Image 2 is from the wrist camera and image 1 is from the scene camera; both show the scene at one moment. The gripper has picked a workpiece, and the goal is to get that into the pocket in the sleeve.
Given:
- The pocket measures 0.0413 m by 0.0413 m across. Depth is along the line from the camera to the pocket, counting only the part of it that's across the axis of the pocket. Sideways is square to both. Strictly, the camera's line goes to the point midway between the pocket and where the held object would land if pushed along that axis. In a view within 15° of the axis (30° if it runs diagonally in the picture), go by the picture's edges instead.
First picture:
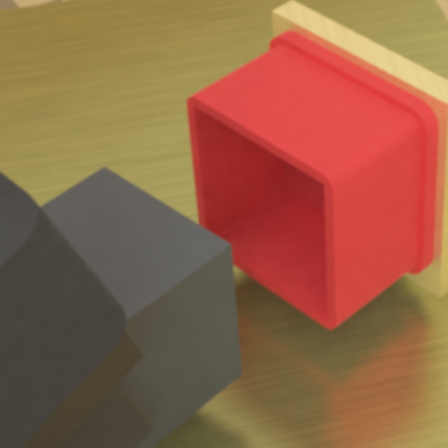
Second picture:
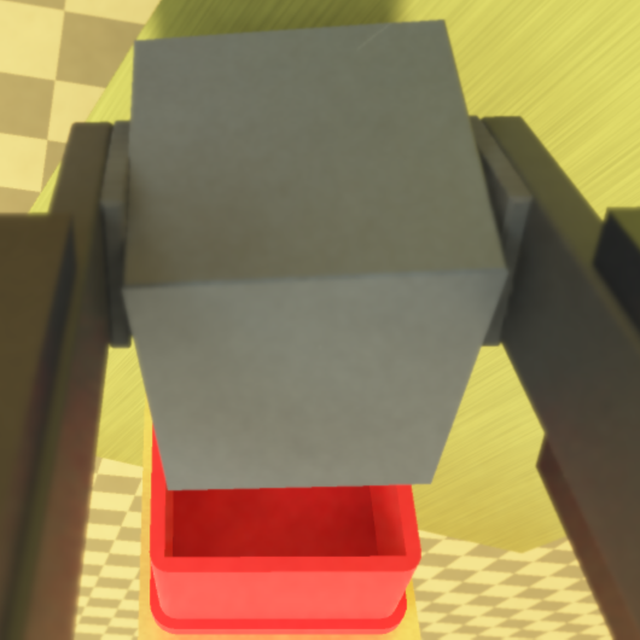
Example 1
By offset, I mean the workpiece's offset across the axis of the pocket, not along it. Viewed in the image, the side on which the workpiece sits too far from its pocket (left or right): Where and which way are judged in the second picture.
Right
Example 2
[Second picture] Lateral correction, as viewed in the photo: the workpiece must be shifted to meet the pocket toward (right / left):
Left
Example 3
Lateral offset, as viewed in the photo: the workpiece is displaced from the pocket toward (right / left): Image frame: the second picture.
Right
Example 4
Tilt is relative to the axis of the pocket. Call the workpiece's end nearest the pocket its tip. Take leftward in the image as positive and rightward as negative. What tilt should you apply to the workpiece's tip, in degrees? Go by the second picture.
2°
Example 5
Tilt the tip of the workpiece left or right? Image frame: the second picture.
Left
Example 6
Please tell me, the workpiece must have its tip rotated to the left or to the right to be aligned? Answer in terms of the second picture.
To the left.
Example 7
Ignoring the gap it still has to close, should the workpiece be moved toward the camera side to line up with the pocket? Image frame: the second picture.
Yes
